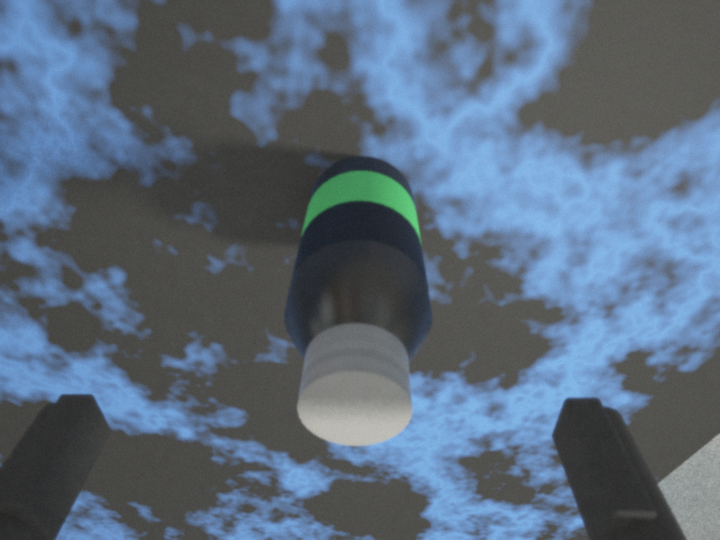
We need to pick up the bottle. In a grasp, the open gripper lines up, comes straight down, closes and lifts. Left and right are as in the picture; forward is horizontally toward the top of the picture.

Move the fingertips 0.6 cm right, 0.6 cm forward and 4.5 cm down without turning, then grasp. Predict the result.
It's held firmly, and lifts cleanly.

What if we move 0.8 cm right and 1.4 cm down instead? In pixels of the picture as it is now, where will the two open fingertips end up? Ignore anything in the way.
(158, 368) and (568, 371)

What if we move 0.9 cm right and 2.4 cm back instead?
(168, 472) and (570, 477)
